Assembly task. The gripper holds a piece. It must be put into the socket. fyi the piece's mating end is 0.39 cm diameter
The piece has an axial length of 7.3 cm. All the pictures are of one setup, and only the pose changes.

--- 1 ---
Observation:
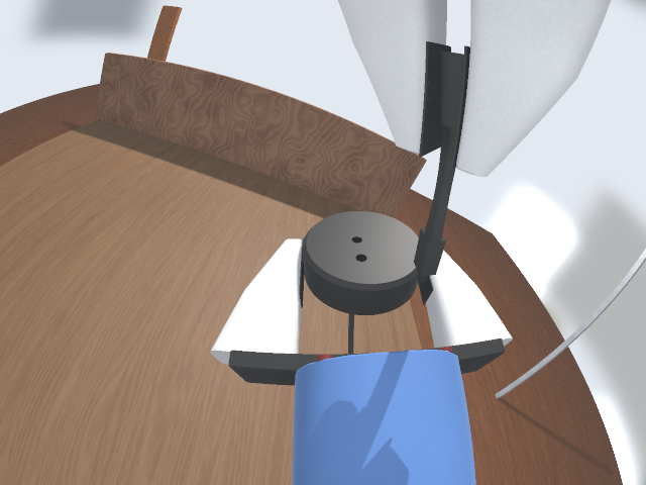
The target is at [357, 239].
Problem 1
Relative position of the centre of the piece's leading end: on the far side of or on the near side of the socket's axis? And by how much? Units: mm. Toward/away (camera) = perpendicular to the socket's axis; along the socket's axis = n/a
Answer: 17 mm to the near side

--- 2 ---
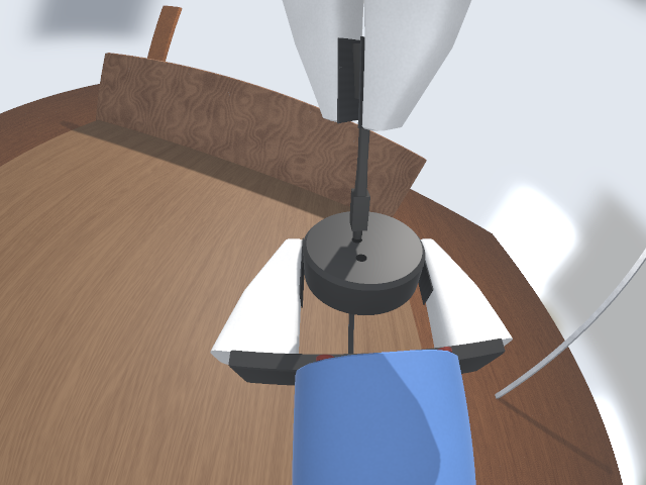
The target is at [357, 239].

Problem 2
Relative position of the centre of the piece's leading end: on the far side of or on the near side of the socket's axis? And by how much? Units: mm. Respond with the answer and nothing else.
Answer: 0 mm

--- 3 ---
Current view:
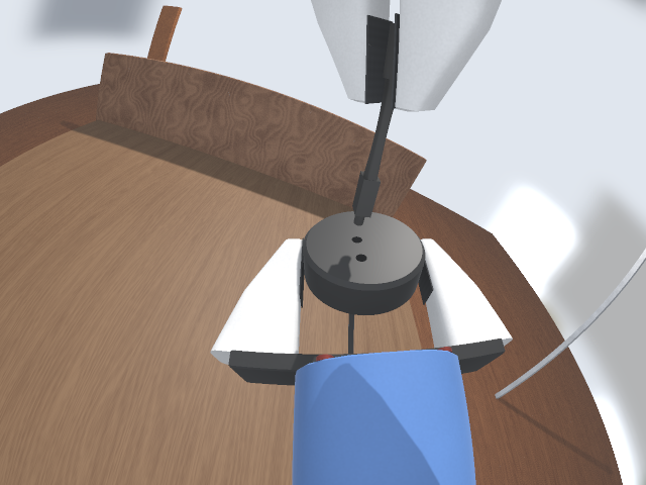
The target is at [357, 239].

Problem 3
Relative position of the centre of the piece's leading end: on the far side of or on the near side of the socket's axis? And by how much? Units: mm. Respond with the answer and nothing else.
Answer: 1 mm to the near side

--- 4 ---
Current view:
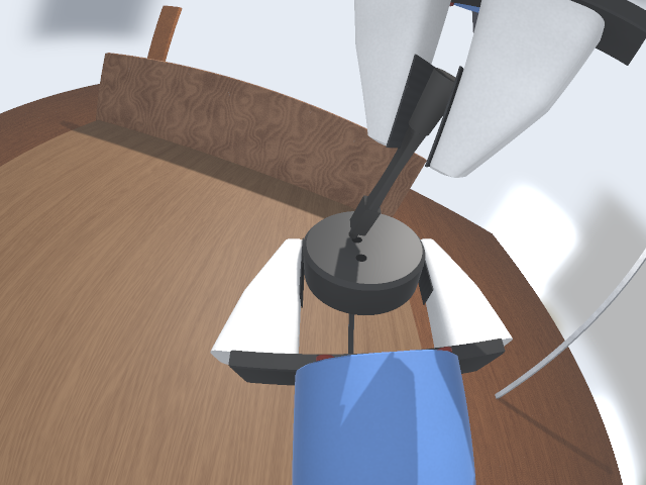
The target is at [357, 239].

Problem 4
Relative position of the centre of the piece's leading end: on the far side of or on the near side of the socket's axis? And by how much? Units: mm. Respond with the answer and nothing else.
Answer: 2 mm to the far side
